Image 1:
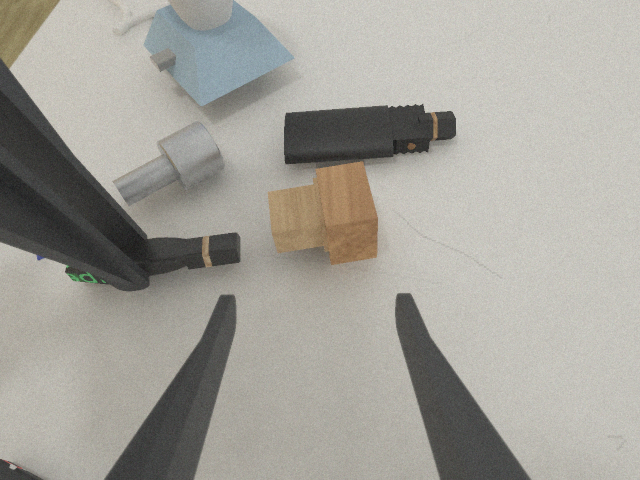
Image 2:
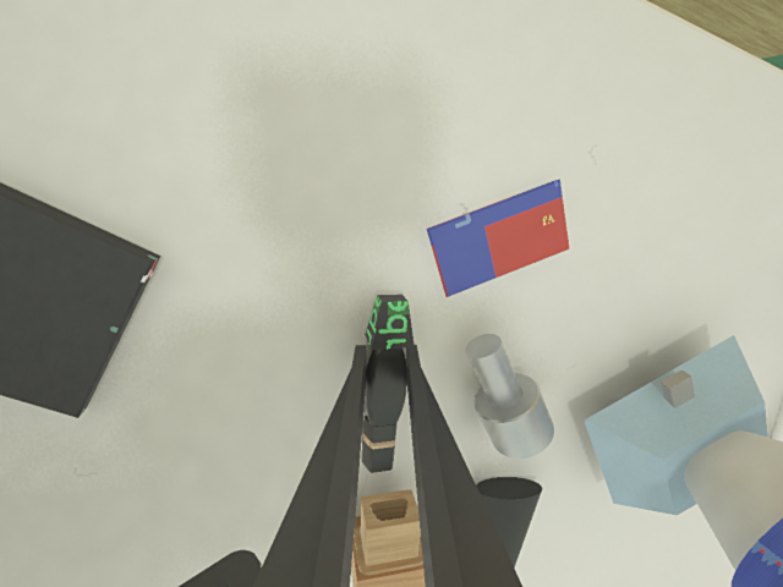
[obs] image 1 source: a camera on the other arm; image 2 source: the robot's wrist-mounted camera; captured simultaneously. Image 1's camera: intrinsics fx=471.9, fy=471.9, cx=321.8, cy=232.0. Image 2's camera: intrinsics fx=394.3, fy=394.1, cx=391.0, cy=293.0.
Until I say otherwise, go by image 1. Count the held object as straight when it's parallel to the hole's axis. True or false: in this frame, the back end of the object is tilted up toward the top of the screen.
True
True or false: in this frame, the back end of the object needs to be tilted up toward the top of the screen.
False
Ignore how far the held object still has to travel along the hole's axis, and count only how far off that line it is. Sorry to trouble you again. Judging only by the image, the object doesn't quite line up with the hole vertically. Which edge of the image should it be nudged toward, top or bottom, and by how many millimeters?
Top, 5.5 mm
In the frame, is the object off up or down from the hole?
down
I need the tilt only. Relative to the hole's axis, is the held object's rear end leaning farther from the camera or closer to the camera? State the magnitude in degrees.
Farther, 1°
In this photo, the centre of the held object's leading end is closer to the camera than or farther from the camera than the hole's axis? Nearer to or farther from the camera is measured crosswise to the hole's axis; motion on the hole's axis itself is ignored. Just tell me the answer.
Farther
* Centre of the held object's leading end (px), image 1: x=238, y=245
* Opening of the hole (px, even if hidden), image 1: x=272, y=222
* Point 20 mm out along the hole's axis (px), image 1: x=211, y=232
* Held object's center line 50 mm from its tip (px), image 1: x=89, y=265
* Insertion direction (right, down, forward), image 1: [0.99, -0.16, 0.01]
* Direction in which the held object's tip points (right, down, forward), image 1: [0.99, -0.13, -0.01]
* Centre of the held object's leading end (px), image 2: x=379, y=465
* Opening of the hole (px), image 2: x=390, y=508
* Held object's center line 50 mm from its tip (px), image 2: x=390, y=318
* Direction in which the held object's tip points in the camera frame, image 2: [-0.07, 0.94, 0.33]
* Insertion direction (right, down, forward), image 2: [-0.04, 0.94, 0.34]
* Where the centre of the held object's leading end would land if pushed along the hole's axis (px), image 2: x=378, y=495
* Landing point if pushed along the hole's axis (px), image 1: x=276, y=239
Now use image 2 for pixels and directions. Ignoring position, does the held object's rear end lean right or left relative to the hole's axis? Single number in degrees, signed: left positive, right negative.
-2
